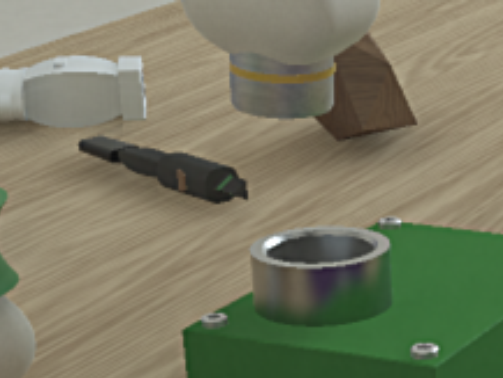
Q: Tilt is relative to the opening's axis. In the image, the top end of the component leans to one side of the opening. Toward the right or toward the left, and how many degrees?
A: Toward the right, 3.9°
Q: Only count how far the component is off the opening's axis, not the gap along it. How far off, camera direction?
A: 23.3 mm too far from the camera.
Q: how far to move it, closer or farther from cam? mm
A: closer, 23.3 mm
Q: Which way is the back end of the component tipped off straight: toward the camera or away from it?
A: The back end is tipped toward the camera.
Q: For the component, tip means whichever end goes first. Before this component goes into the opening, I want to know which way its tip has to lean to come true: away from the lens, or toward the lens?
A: Toward the lens
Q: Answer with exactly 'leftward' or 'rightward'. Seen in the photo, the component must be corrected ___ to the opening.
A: rightward
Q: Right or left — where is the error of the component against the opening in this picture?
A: Left
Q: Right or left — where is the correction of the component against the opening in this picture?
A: Right
